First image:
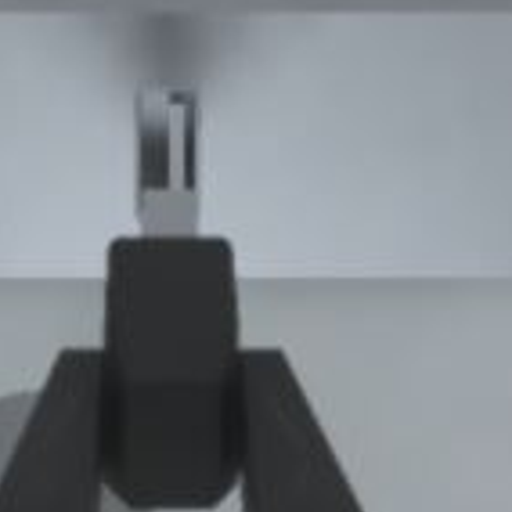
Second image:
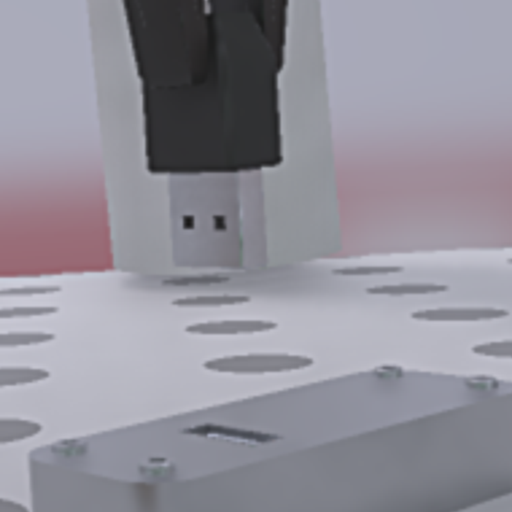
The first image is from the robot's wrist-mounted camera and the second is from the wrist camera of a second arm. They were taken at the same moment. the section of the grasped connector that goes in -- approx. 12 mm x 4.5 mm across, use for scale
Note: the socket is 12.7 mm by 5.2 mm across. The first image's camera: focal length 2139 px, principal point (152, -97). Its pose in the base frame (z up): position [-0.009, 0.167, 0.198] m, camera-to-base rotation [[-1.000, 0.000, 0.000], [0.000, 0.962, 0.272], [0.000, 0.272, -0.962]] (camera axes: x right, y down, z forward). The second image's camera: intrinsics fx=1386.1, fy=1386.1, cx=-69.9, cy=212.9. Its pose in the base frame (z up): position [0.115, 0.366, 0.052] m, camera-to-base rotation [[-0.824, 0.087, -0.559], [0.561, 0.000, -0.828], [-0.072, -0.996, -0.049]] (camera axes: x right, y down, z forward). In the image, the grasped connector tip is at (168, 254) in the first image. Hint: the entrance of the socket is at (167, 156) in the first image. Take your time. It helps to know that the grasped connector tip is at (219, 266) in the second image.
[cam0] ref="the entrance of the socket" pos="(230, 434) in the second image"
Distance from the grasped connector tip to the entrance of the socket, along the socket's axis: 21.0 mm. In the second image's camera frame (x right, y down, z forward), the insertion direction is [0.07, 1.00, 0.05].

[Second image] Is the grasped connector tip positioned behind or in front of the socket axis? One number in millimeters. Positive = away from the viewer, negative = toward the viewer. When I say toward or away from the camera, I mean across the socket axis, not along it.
0
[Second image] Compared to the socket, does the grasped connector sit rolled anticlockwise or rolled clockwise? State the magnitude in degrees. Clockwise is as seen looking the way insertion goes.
0°
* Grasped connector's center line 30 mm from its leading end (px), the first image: (172, 439)
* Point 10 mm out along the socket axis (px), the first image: (167, 200)
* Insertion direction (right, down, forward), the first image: [0.00, -0.27, 0.96]
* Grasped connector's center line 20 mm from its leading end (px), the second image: (209, 105)
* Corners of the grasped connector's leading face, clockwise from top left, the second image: (172, 266), (197, 263), (269, 266), (243, 270)
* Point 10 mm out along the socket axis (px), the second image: (225, 354)
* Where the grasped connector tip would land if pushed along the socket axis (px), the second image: (230, 434)
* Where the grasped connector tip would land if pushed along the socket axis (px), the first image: (167, 156)
